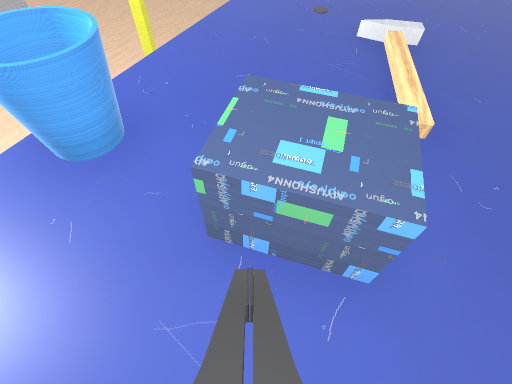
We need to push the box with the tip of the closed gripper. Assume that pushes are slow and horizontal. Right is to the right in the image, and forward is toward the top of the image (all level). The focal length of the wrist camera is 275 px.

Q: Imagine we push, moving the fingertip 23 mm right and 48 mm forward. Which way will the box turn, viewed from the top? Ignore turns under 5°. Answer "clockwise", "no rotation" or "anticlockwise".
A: no rotation

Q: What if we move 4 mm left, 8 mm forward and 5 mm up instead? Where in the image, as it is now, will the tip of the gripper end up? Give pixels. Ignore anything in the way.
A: (241, 252)

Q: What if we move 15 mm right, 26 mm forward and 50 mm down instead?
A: (274, 263)
